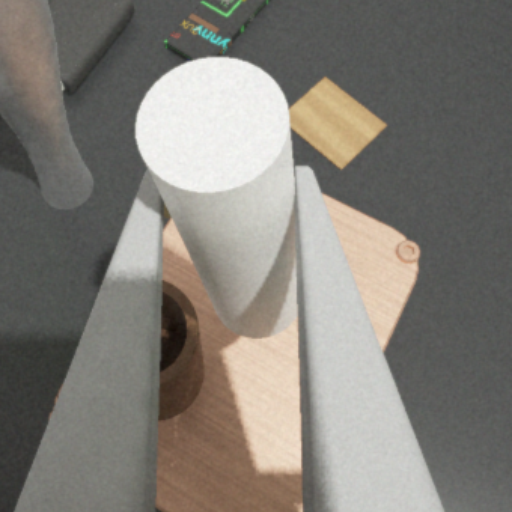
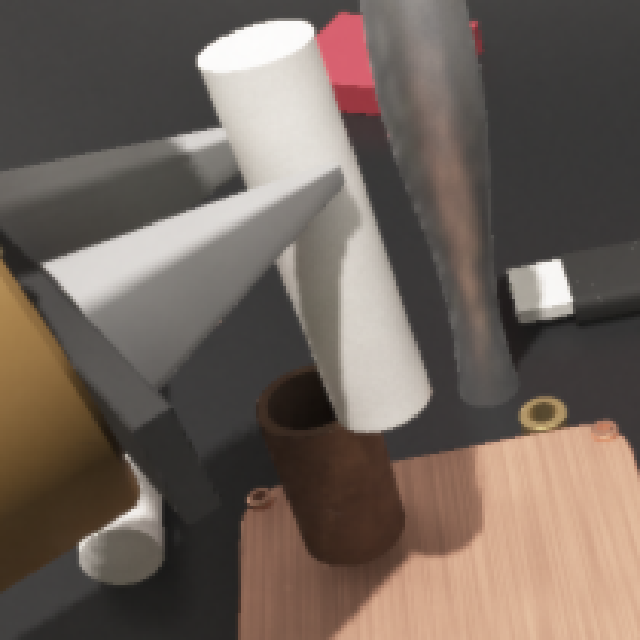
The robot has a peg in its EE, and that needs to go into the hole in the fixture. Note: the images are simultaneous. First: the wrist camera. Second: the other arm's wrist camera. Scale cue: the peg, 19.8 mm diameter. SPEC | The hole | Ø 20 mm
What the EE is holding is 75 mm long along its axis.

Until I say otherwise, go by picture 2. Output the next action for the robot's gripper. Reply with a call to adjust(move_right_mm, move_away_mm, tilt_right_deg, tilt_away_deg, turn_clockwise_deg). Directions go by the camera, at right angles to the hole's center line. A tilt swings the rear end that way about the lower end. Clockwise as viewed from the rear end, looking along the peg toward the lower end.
adjust(-14.1, 22.0, 3, -6, 0)
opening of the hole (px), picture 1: (142, 331)
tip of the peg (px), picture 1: (257, 292)
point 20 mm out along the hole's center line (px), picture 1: (132, 304)
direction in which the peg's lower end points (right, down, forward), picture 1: [0.11, 0.48, 0.87]
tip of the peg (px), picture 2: (383, 401)
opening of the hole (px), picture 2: (312, 398)
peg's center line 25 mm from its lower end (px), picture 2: (346, 298)
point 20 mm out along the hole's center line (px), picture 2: (288, 327)
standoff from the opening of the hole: 0.0116 m
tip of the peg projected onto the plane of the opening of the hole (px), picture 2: (395, 442)
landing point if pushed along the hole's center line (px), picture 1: (255, 308)
